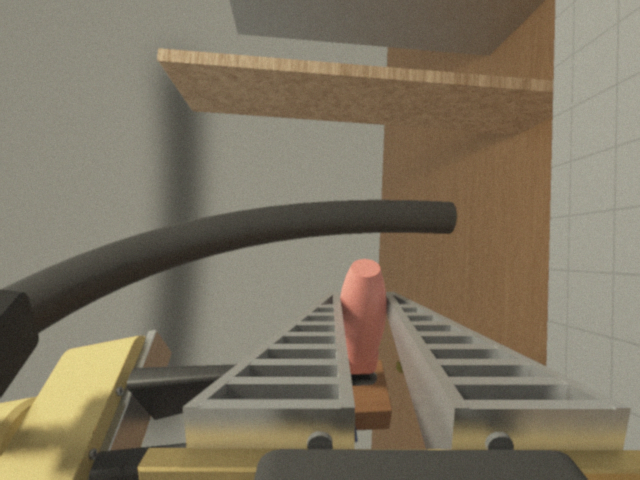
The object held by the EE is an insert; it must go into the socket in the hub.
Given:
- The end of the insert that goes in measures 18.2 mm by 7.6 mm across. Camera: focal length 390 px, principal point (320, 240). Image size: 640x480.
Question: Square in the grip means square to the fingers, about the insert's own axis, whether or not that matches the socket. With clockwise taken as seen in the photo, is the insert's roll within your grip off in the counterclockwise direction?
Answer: Yes
